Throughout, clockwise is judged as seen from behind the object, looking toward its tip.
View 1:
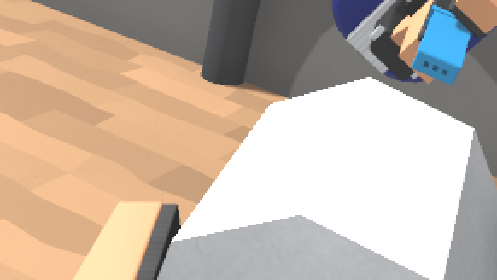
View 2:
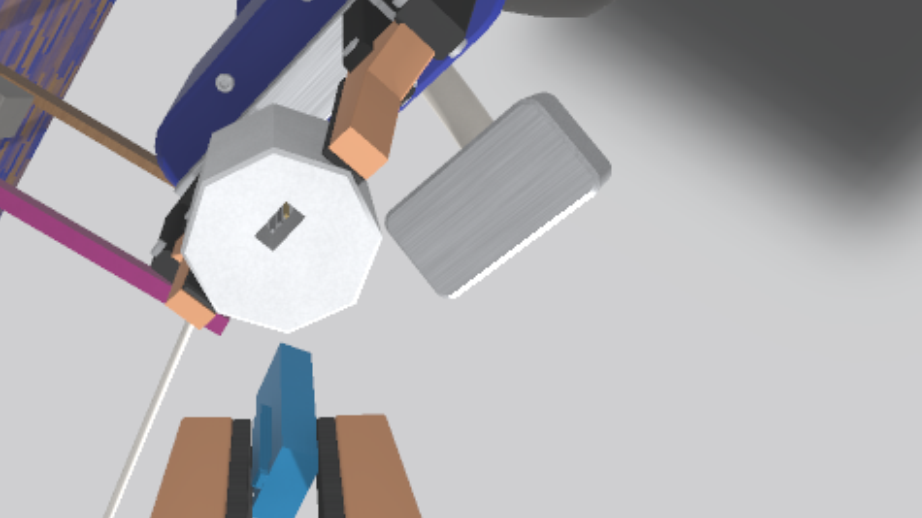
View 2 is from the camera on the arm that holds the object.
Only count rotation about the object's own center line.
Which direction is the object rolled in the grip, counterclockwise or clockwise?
Clockwise
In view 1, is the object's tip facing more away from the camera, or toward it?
Toward
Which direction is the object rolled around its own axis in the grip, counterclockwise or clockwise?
Clockwise
